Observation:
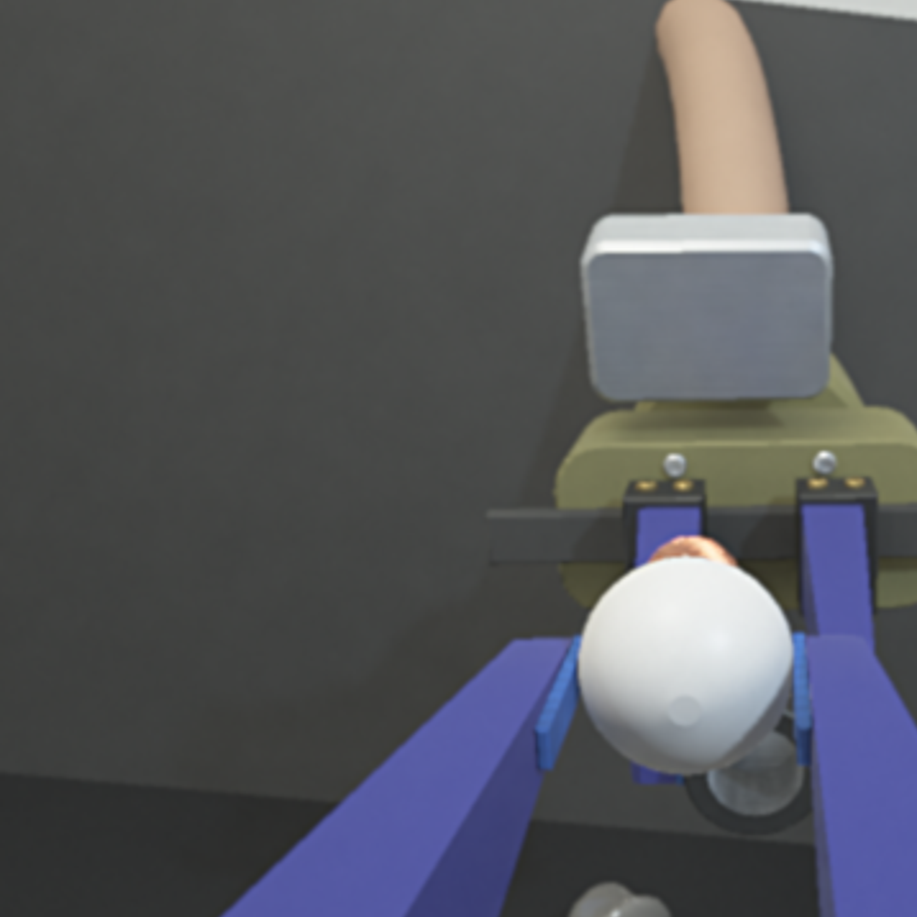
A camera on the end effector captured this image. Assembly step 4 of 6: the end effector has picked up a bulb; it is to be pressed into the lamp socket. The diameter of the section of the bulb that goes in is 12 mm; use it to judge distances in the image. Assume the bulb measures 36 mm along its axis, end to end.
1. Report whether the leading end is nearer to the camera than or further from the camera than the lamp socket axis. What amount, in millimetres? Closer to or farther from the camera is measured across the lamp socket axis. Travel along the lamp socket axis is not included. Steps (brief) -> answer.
Leading end at (691, 582), lamp socket at (755, 772)
Gap along the axis ≈ 3.3 mm
Pushed straight in, it lands at (692, 573)
Its miss has a component of 196.0 px nearer to the camera
Scale that way ≈ 7.28 px/mm
Offset = 196.0 / 7.28 = 26.9 mm
So: nearer, 26.9 mm
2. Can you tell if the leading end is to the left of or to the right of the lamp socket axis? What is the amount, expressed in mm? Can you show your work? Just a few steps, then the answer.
Leading end at (691, 582), lamp socket at (755, 772)
Gap along the axis ≈ 3.3 mm
Pushed straight in, it lands at (692, 573)
Its miss has a component of 71.4 px to the left
Scale that way ≈ 7.84 px/mm
Offset = 71.4 / 7.84 = 9.1 mm
So: left, 9.1 mm
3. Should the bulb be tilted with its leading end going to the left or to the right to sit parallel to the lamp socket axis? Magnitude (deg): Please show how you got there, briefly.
Leading end at (691, 582)
30 mm back along its center line: (686, 683)
If it were straight, that would be at (677, 679)
The difference has a component of 8.6 px to the right
At about 10.29 px/mm, that's 8.6 / 10.29 = 0.8 mm
Its rear end leans asin(0.8 / 30) = 2° that way, so its leading end points to the left
So: right, 2°
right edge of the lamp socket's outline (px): (803, 773)
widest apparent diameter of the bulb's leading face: 95 px
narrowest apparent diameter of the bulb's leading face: 89 px
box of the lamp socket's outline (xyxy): [708, 728, 802, 814]
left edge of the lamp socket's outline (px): (707, 770)
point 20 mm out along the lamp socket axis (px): (757, 854)
